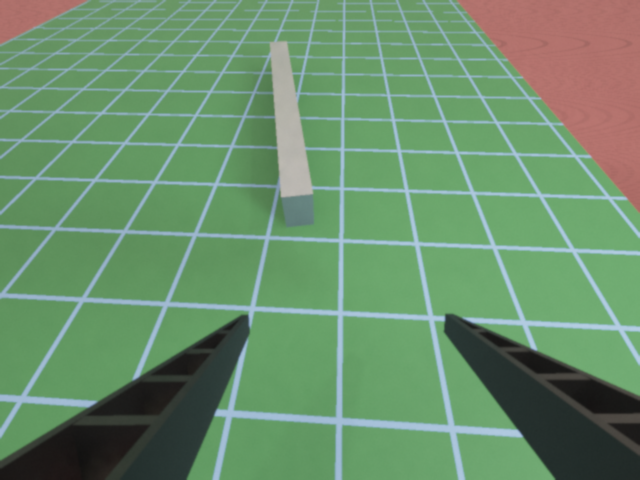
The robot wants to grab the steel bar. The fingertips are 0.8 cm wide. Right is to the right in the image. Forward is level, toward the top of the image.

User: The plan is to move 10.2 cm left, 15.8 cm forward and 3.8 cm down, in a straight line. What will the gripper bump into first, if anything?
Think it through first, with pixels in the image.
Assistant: Path of the gripper's tip: [346, 323] to [215, 156]
Height above the table: 4.0 cm to 0.1 cm
After 10.3 cm, a finger hits the steel bar at [313, 207].
Answer: The steel bar
